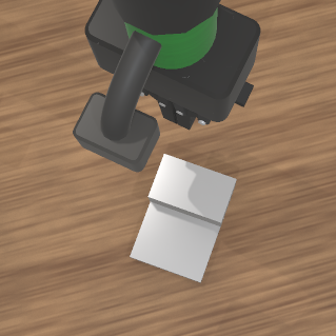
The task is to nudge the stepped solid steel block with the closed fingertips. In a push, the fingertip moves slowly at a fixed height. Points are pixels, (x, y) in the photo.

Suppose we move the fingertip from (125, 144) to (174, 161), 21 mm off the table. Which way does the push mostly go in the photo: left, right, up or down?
right

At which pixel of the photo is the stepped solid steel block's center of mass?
(188, 205)

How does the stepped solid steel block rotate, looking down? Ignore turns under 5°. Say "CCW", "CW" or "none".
CW
